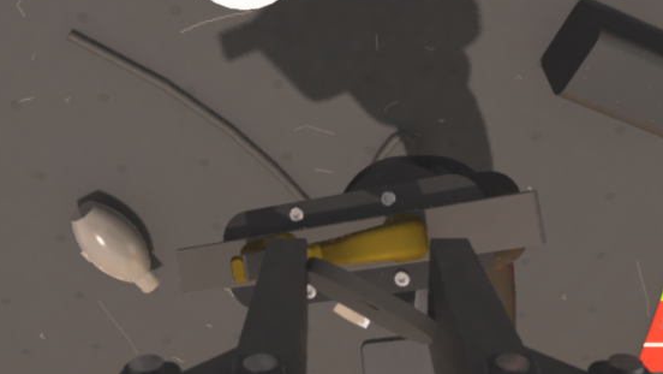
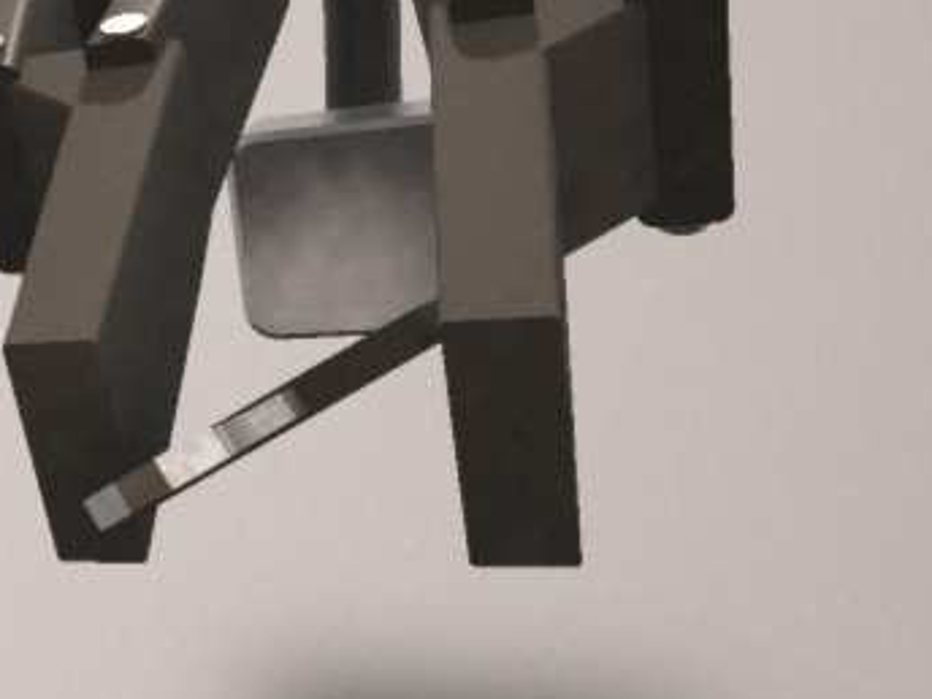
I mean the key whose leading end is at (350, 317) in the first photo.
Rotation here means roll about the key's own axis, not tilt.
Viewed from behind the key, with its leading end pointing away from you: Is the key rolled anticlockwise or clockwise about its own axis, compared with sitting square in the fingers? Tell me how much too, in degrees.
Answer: Clockwise, 29 degrees

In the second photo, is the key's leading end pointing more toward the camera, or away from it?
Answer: Toward

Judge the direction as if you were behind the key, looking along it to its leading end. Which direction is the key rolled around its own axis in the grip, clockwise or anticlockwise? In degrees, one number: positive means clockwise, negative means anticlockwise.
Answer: 29

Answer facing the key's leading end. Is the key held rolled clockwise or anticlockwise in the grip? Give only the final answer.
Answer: Anticlockwise
